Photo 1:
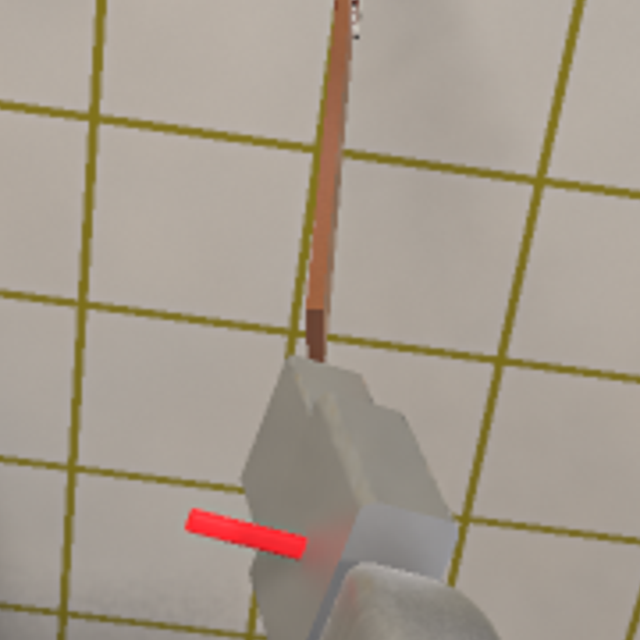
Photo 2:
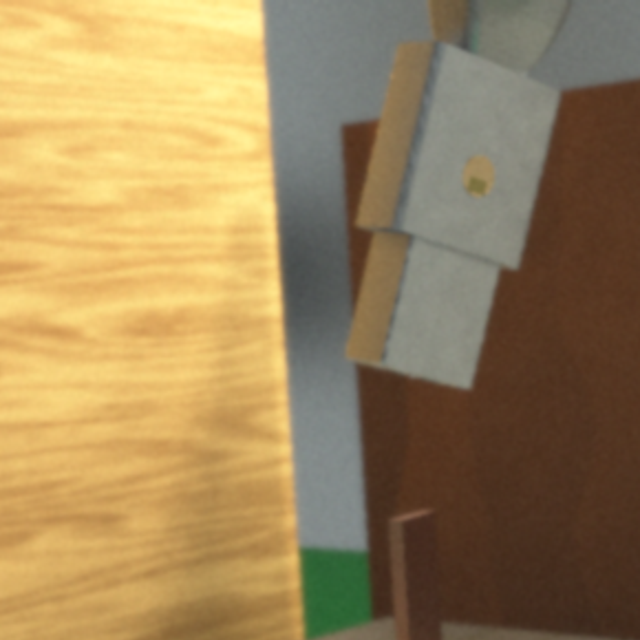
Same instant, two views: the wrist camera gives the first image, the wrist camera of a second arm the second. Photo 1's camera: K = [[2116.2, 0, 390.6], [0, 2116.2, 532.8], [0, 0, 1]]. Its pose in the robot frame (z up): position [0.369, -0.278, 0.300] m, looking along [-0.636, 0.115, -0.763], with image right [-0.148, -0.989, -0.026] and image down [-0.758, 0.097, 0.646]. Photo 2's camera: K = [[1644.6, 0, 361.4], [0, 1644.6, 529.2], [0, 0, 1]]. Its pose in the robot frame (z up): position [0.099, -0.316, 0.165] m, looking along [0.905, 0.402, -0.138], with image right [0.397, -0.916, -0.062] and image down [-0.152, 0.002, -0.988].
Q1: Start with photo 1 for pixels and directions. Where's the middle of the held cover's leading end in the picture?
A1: (300, 427)
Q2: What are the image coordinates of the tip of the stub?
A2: (315, 340)
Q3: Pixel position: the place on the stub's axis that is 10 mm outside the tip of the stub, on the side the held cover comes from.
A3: (309, 406)
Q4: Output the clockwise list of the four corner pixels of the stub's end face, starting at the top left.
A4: (305, 308), (323, 308), (324, 372), (307, 372)
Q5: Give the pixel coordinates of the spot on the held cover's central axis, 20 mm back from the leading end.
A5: (340, 535)
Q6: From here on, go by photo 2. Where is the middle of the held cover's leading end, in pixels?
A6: (407, 374)
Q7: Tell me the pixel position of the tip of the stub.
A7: (412, 515)
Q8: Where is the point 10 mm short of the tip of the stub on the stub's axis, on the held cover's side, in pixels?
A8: (406, 422)
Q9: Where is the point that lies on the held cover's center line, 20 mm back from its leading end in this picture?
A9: (452, 188)
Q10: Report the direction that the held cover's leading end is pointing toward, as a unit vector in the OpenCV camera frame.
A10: [-0.23, 0.97, 0.07]
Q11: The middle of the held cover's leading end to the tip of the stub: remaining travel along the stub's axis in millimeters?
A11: 15 mm
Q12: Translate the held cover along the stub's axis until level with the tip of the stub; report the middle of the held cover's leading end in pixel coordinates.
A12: (415, 513)
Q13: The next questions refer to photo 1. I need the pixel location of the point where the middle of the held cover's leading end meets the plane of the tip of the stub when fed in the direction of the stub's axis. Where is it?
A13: (310, 327)
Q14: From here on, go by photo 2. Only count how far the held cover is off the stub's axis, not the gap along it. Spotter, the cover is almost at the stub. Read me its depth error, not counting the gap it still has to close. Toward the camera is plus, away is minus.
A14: -1 mm
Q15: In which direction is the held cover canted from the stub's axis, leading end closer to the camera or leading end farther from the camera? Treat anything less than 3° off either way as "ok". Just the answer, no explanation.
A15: Closer
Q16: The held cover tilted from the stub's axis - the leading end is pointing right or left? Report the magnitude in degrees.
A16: 17° left
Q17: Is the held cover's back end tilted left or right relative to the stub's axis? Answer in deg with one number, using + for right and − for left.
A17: 17
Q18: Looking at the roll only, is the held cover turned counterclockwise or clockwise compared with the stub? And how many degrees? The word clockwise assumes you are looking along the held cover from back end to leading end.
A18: 22° clockwise
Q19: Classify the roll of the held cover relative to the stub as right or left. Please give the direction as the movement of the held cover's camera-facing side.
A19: Left
